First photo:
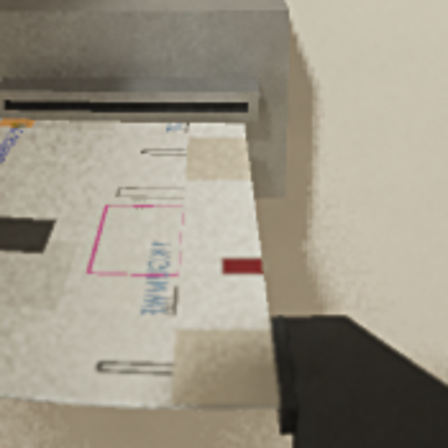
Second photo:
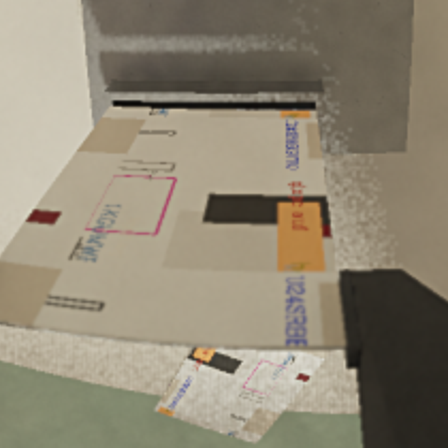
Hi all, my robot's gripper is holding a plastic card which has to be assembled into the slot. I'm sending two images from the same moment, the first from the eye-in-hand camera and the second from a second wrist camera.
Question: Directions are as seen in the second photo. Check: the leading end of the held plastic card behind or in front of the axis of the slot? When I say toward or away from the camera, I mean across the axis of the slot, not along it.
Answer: in front

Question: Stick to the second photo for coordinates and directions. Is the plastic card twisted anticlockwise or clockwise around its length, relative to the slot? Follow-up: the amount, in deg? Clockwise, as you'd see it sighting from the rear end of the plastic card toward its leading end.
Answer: clockwise, 1°

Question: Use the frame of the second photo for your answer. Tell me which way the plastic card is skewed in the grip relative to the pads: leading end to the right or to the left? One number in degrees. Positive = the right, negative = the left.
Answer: 0
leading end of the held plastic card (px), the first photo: [117, 123]
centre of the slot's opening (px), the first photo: [123, 107]
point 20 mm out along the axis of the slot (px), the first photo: [112, 141]
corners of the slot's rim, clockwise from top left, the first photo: [3, 100], [248, 101], [248, 112], [4, 110]
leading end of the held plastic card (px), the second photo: [211, 111]
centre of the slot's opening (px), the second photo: [212, 105]
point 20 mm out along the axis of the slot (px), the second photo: [203, 135]
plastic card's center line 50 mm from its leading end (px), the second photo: [180, 209]
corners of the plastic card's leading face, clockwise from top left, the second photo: [114, 106], [310, 110], [310, 114], [115, 109]
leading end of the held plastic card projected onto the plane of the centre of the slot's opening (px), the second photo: [213, 101]
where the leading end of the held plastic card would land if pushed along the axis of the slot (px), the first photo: [121, 112]
